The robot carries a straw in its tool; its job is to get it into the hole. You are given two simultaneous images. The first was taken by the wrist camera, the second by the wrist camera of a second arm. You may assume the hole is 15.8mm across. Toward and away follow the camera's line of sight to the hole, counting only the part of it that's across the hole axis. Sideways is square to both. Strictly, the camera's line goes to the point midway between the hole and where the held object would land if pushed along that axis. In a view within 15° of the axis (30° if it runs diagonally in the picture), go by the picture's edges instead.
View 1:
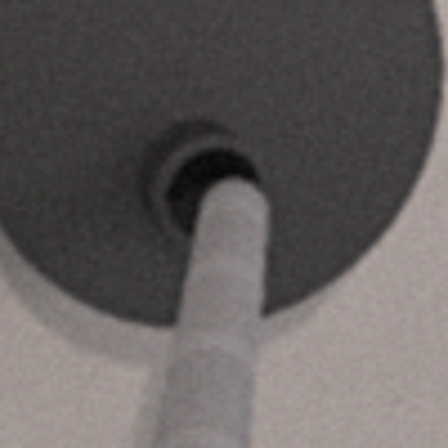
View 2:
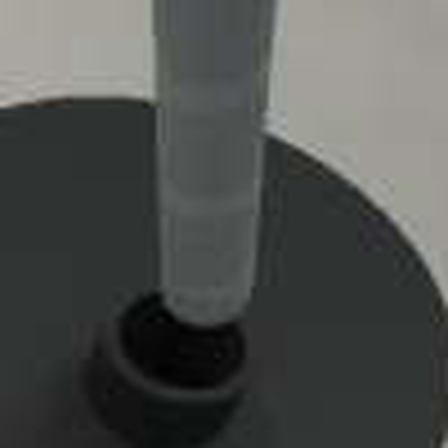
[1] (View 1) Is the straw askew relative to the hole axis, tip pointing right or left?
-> right
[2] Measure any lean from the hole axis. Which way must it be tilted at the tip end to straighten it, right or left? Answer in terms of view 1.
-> left
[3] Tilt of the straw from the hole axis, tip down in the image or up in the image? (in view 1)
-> up
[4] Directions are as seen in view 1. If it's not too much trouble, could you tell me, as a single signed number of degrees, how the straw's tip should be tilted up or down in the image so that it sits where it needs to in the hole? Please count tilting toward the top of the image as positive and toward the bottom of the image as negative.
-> -4°
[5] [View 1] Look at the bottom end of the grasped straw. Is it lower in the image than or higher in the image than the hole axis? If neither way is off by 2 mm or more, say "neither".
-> neither
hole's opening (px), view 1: (214, 194)
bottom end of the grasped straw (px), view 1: (234, 212)
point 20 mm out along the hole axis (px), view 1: (255, 233)
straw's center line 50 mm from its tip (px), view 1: (210, 387)
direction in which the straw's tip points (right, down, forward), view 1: [-0.04, -0.30, 0.95]
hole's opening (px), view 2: (181, 339)
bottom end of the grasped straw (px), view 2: (206, 287)
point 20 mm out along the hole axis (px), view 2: (233, 232)
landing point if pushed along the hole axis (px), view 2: (182, 338)
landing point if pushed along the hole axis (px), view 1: (215, 193)
